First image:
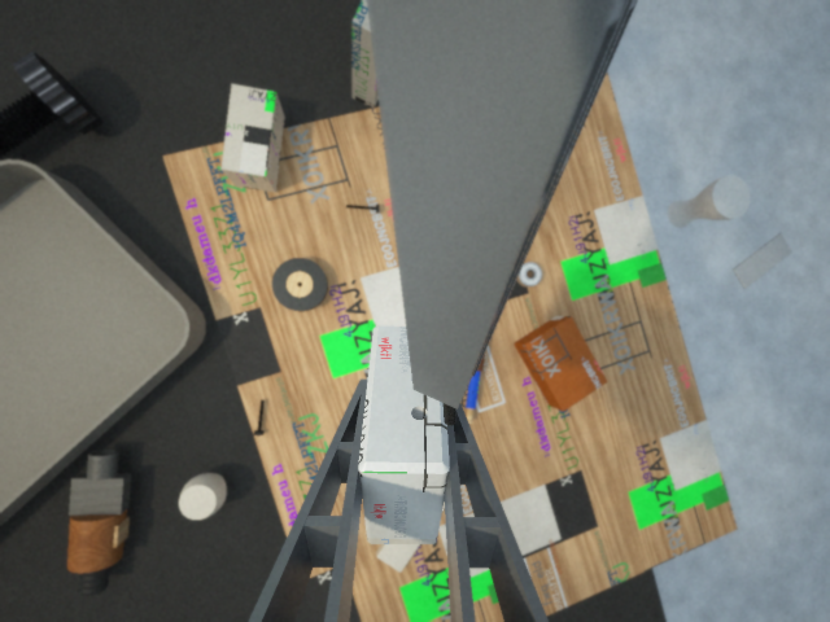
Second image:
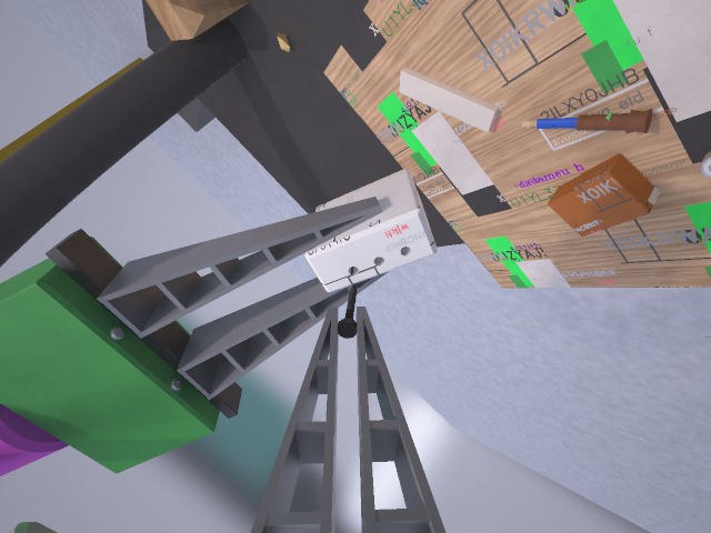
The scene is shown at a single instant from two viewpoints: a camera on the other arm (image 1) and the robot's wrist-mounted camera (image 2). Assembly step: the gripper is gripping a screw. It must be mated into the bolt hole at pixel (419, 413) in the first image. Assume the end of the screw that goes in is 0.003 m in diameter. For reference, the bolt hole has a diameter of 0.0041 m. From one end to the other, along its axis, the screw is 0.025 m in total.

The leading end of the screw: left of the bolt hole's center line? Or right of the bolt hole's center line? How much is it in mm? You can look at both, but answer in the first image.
Right, 7.7 mm

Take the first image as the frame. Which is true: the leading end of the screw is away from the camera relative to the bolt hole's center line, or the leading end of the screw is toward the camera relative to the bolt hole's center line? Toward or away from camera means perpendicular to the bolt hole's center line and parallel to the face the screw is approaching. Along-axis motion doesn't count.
Toward

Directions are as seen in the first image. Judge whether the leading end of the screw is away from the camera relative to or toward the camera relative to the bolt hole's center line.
Toward

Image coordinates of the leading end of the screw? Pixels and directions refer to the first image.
[450, 420]

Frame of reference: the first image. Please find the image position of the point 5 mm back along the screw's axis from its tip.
[449, 409]

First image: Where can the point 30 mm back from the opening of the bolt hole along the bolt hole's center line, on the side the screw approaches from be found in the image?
[424, 327]

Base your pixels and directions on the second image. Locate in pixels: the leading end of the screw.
[353, 290]

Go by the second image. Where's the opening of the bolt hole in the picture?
[353, 270]

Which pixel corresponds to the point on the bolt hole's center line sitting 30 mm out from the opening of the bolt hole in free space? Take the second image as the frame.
[351, 323]

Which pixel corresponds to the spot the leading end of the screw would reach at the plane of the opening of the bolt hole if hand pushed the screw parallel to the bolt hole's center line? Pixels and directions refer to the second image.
[353, 287]

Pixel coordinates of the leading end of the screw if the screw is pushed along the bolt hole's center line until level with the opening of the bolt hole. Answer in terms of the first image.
[449, 425]

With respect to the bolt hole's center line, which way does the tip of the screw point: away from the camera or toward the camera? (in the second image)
Away

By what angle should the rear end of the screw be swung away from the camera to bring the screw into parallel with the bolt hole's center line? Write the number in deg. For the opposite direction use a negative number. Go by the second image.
5
